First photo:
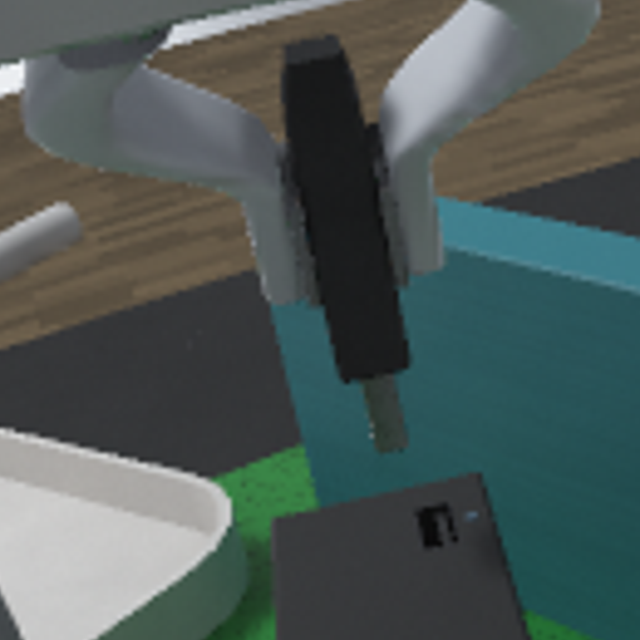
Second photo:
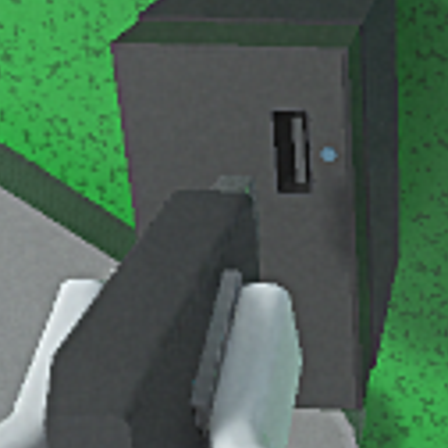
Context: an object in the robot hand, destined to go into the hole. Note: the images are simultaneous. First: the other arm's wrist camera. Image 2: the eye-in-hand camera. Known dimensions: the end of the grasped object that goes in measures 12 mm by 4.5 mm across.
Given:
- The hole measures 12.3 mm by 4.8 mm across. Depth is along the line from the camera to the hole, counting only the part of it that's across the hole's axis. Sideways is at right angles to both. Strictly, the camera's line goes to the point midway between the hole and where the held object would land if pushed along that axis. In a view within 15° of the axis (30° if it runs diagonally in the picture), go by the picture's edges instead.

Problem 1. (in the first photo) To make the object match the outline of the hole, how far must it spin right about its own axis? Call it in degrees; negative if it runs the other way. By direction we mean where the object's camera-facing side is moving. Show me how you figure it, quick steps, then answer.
Across its tip, its midline runs from [373, 437] to [406, 430]
Matched to the hole, that would run from [373, 437] to [406, 430]
So it's rolled about 0°
So: 0
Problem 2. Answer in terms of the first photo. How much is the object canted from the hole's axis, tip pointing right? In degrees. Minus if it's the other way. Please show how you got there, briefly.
Tip at [390, 433]
50 mm back along its center line: [316, 77]
If it were straight, that would be at [316, 77]
The difference has a component of 0.1 px left
At about 8.0 px/mm, that's 0.1 / 8.0 = 0.0 mm
Its rear end leans asin(0.0 / 50) = 0° that way
So: 0
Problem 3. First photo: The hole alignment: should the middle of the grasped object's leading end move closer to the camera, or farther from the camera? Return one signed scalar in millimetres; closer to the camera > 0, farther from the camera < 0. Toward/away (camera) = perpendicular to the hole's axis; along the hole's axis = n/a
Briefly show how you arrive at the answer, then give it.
The first photo: tip at [390, 433], hole at [436, 526]
The second photo: tip at [242, 219], hole at [292, 152]
Let g be the gap along the axis, d the offset away from the first photo's camera, and s the offset to the right in the first photo
s ≈ -3.5 mm
In the first photo it looks 13.5 mm out along the axis: 0.89 g + 0.47 d = 13.5
In the second photo it looks 10.4 mm out along the axis: 0.4 g - 0.8 d - 0.44 s = 10.4
Solving: g = 16.6 mm, d = -2.8 mm
So: -2.8
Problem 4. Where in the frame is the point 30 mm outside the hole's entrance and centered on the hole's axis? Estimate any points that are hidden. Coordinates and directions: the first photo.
[394, 331]
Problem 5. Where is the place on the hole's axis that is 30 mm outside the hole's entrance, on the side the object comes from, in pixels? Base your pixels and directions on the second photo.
[244, 245]
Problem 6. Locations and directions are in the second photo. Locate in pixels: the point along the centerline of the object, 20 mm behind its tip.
[201, 292]
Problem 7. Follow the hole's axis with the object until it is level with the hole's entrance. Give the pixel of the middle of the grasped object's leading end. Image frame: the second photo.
[268, 170]
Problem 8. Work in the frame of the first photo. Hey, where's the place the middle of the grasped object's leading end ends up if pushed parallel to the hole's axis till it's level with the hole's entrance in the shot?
[414, 540]
